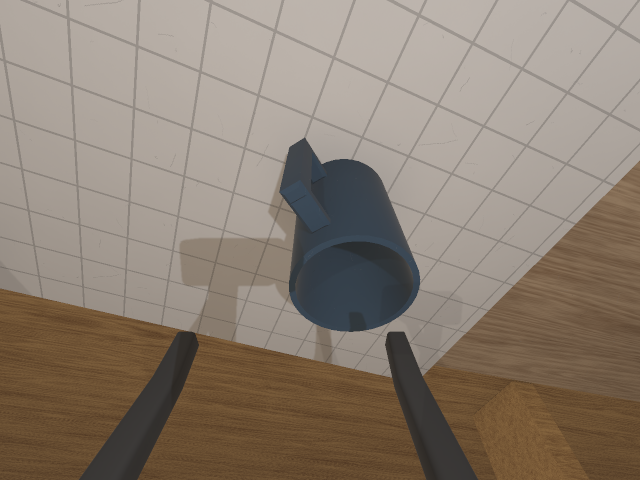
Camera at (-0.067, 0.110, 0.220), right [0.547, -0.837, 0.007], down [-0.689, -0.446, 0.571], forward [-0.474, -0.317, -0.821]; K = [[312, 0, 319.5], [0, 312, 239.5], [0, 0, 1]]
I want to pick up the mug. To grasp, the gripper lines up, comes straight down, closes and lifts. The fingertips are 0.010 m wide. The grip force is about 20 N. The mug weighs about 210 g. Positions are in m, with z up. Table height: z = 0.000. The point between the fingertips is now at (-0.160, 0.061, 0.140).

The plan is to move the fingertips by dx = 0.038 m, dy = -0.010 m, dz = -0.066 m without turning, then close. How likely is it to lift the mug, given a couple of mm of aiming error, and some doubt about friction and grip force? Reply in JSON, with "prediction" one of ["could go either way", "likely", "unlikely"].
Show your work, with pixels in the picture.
Open fingertips: (281, 202) and (425, 203)
Their height above the table: 0.074 m
Way in: clear.
The fingers overlap it by 0.026 m from their tips.
Width at the pads: 0.021 m
Once gripped, the pads press on it head-on.
Weight: about 210 g
Center of mass: (341, 224), 0.031 m horizontally from the middle of where it's gripped
The pads can hold that.
Answer: {"prediction": "likely"}

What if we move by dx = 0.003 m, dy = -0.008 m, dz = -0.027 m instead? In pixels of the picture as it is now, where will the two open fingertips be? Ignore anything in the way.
(233, 295) and (393, 295)

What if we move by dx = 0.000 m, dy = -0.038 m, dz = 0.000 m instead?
(279, 369) and (451, 368)

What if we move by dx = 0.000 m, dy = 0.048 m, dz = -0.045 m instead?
(129, 224) and (290, 225)

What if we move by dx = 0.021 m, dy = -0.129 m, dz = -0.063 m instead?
(424, 311) and (537, 311)

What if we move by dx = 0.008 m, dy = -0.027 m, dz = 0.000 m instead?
(265, 351) and (447, 350)

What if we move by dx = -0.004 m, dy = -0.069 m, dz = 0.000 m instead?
(333, 394) and (491, 393)

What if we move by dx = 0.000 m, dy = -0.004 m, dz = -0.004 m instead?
(210, 335) and (392, 335)

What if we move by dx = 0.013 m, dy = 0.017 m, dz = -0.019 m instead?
(182, 269) and (366, 269)
